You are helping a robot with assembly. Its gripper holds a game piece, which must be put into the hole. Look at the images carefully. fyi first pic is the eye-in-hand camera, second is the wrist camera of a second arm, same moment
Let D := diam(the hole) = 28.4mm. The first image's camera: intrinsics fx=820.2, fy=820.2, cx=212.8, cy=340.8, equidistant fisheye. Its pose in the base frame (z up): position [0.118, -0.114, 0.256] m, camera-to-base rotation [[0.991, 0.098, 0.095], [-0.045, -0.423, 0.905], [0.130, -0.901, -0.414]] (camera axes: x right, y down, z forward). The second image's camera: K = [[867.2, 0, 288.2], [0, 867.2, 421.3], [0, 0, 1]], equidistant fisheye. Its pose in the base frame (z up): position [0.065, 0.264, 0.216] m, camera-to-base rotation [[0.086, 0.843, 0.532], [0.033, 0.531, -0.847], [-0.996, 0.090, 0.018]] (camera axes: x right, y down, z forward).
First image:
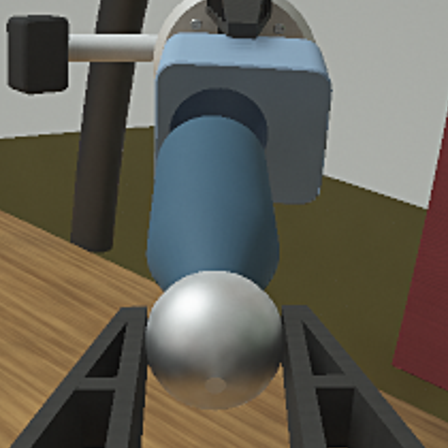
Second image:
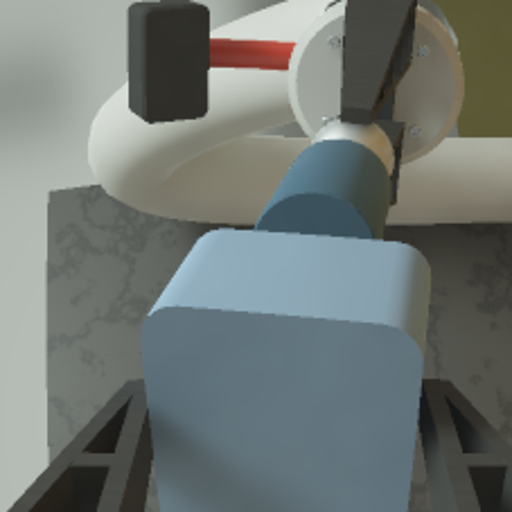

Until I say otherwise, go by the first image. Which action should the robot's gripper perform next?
Tilt the game piece's back end 2 degrees left, pivoting on its leading end. Move the game piece 1.3 mm right and 3.8 mm away from the camera. Then push it straight in.
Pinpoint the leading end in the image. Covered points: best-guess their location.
(211, 165)
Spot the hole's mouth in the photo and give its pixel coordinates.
(218, 134)
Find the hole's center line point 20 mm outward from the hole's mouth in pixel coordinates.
(216, 163)
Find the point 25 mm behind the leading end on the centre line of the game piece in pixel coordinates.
(212, 212)
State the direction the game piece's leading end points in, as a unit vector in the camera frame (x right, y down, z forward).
[-0.01, -0.60, 0.80]
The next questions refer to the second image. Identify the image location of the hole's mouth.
(308, 324)
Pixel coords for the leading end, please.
(313, 251)
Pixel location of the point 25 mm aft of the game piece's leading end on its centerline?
(329, 212)
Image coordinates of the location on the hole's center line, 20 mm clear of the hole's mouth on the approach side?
(323, 277)
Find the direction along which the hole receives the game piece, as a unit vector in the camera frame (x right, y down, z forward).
[-0.18, 0.58, -0.80]
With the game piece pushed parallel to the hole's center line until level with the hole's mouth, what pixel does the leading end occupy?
(288, 317)
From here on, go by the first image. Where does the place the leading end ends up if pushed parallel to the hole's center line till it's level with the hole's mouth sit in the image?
(214, 121)
